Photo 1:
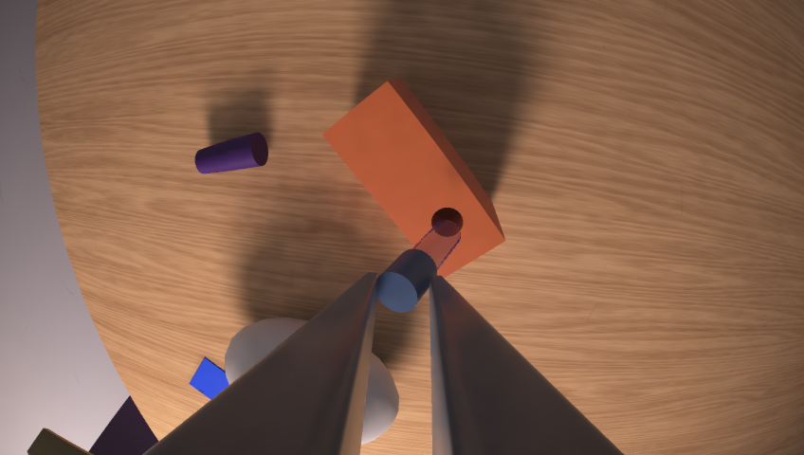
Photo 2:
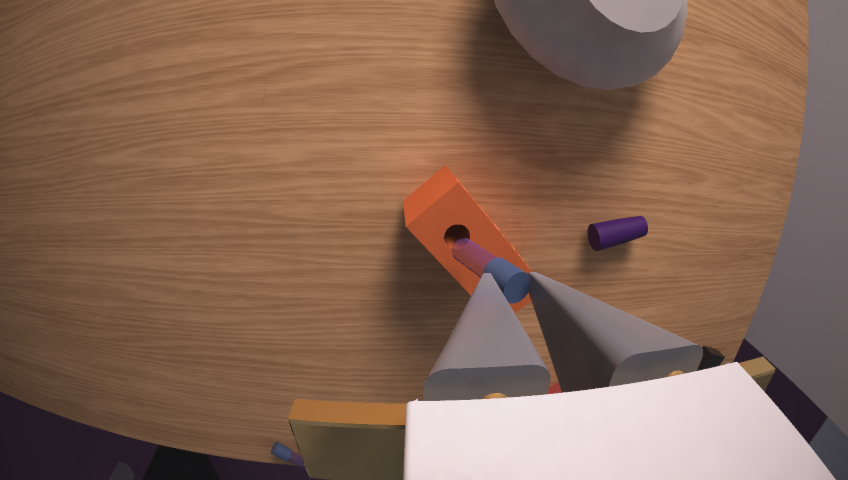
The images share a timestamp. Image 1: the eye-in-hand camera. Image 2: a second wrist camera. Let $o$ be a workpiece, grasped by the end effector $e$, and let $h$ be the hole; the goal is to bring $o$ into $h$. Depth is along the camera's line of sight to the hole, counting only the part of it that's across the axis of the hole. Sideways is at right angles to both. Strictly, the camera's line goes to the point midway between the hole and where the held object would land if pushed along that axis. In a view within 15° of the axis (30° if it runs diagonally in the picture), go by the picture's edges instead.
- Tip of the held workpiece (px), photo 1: (447, 232)
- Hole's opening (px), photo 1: (447, 222)
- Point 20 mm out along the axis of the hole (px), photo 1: (447, 249)
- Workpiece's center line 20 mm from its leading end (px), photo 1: (423, 260)
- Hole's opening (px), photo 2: (457, 236)
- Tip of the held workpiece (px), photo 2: (461, 248)
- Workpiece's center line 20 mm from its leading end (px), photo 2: (489, 268)
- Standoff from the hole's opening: 10 mm
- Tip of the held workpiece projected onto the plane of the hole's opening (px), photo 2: (456, 239)
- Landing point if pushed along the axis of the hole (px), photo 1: (447, 219)
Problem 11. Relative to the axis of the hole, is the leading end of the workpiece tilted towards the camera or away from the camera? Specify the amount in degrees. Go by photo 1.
2° away
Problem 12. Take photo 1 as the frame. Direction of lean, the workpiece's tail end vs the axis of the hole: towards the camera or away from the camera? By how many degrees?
2° towards
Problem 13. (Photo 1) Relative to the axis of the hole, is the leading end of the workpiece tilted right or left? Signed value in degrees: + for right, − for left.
20
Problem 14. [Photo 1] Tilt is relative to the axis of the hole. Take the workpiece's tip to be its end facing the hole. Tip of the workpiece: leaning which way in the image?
Right
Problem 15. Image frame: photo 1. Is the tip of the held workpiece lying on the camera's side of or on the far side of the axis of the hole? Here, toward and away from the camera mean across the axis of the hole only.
Camera's side
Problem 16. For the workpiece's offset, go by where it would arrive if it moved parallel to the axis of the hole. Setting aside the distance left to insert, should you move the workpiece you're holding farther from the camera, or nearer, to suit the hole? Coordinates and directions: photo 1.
Farther
